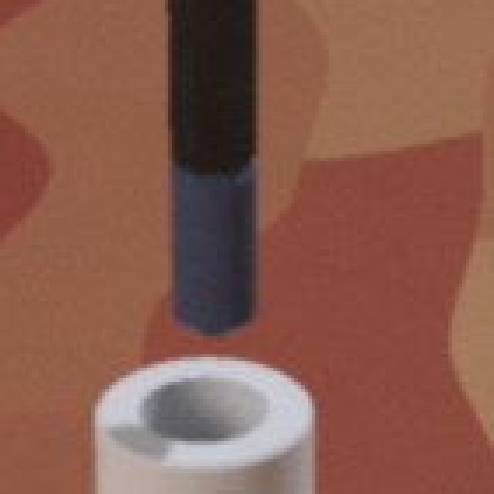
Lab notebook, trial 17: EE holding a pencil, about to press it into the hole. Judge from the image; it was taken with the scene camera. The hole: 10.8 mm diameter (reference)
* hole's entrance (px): [204, 409]
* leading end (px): [215, 320]
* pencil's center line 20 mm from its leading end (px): [213, 102]
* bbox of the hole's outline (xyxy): [138, 377, 269, 443]
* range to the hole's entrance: 30.1 cm
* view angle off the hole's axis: 59°
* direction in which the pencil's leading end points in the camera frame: [-0.05, 0.90, 0.43]
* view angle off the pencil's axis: 61°
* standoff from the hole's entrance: 8.4 mm
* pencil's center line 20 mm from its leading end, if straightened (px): [212, 102]
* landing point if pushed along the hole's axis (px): [216, 409]
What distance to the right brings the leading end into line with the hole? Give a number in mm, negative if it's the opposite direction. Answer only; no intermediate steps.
-1.0
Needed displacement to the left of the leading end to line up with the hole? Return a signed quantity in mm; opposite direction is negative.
1.0
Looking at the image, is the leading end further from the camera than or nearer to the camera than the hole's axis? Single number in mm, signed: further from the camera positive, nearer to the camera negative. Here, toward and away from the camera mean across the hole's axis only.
0.1
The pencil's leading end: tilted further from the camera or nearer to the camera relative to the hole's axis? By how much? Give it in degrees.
0°
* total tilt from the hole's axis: 0°
